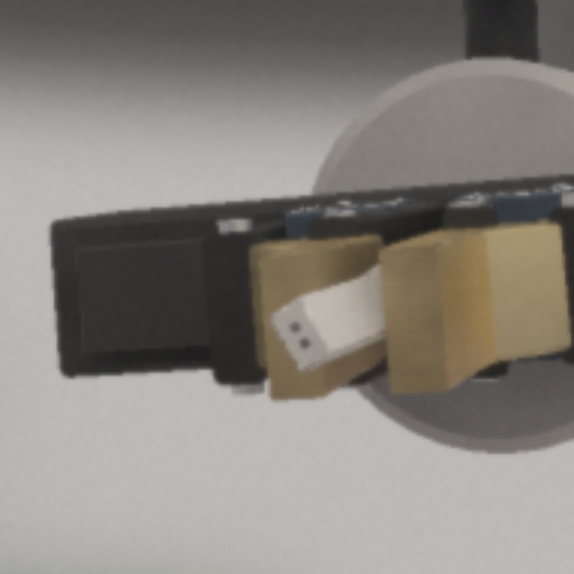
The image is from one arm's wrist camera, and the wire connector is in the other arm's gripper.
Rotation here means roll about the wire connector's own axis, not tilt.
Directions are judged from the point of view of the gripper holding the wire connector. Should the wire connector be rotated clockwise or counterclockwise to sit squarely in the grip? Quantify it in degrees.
29 degrees counterclockwise
